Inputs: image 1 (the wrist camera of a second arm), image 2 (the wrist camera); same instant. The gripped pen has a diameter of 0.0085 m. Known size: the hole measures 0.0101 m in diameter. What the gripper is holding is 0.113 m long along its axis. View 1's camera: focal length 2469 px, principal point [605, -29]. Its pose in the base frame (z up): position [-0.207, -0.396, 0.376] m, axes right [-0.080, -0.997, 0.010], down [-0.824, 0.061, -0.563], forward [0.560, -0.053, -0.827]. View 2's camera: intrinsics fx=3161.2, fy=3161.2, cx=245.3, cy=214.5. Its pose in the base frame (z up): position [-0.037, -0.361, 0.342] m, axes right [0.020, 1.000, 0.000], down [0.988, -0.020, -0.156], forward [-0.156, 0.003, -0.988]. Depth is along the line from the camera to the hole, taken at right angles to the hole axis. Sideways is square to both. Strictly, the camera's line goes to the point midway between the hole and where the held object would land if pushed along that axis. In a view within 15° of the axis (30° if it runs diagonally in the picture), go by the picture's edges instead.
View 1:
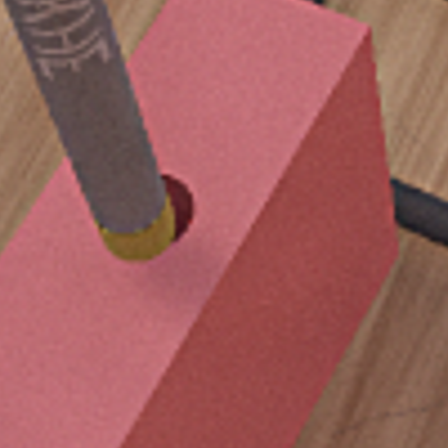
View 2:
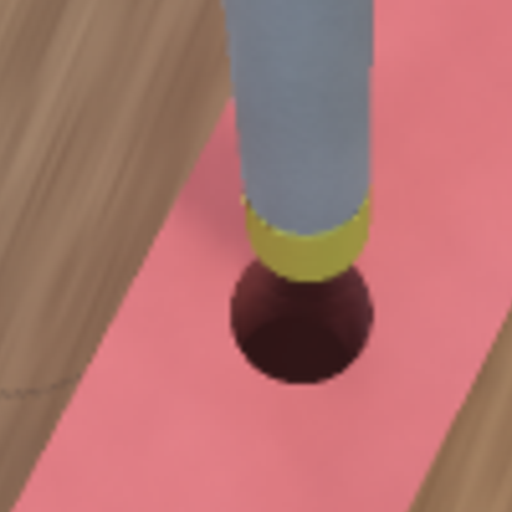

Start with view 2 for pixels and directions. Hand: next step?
Swing the gripped pen's top 10 degrees toward the bottom of the picture, pivoting on its bottom. Shift the gripped pen 5.3 mm toward the bottom of the picture. Then push it straight in.
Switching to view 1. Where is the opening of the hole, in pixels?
[151, 211]
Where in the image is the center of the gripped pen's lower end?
[139, 229]
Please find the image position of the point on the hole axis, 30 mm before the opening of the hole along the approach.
[111, 74]
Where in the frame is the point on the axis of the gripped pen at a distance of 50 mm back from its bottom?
[76, 58]
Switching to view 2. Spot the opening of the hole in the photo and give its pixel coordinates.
[301, 313]
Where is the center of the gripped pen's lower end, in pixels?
[308, 227]
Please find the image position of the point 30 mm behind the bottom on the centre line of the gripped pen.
[301, 69]
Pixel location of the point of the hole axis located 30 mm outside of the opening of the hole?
[310, 251]
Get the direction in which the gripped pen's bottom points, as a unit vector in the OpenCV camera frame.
[0.03, 0.32, 0.95]
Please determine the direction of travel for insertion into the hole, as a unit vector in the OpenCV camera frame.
[0.00, 0.16, 0.99]
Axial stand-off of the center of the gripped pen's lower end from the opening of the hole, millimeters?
5.3 mm
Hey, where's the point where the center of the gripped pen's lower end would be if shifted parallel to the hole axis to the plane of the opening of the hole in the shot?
[307, 238]
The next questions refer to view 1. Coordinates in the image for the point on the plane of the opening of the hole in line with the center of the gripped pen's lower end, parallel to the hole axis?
[145, 251]
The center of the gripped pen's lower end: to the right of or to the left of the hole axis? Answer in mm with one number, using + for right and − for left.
-1.9
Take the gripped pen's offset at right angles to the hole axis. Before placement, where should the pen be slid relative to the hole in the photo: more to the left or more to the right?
It should be slid more to the right.
